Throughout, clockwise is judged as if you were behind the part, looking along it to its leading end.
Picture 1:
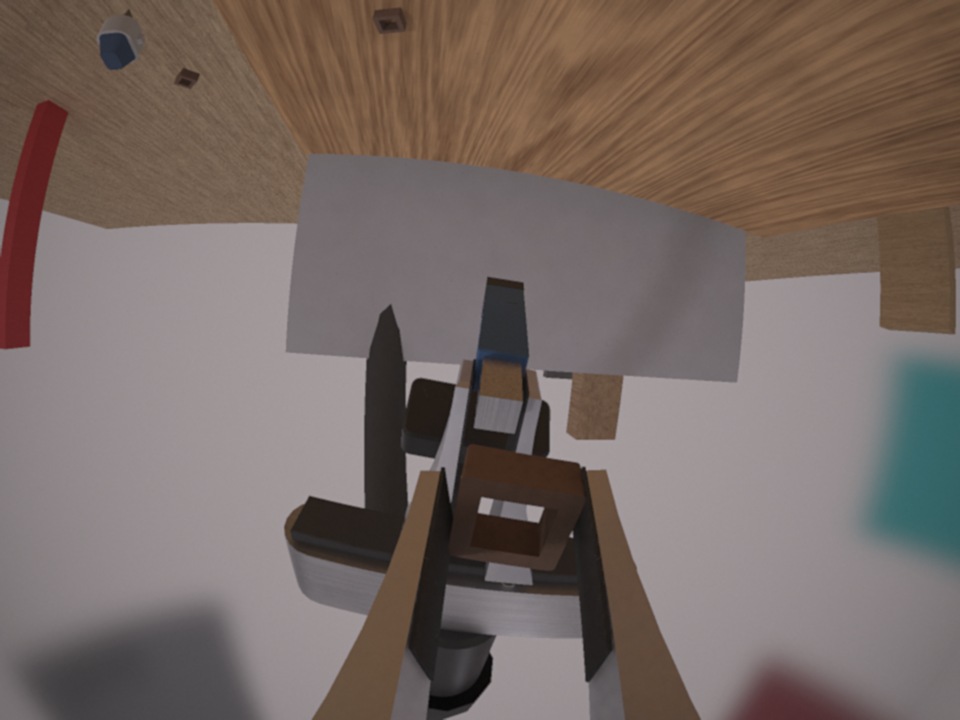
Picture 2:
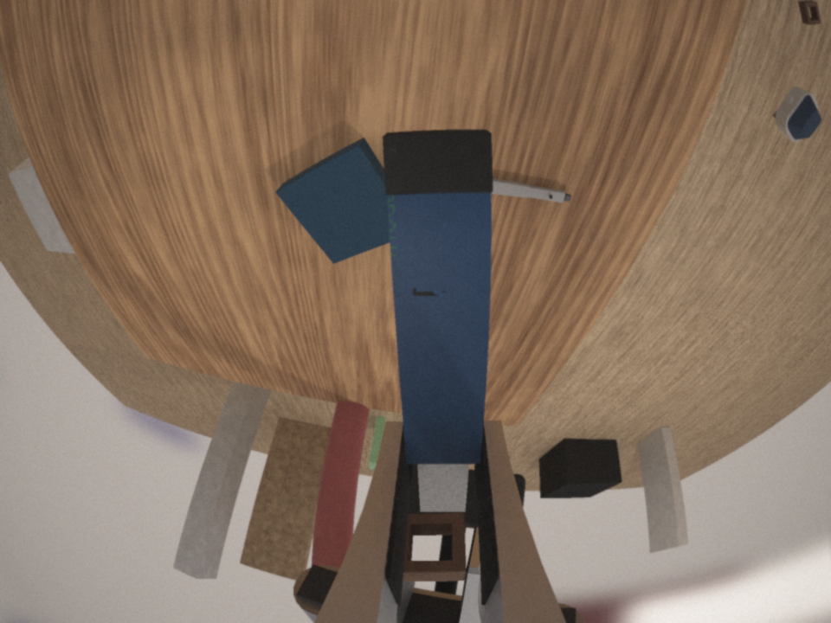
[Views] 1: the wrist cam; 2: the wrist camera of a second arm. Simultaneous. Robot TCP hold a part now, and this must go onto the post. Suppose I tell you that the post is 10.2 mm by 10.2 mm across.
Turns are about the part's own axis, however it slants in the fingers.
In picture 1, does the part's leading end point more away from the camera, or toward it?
away
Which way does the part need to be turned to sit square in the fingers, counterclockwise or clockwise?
counterclockwise
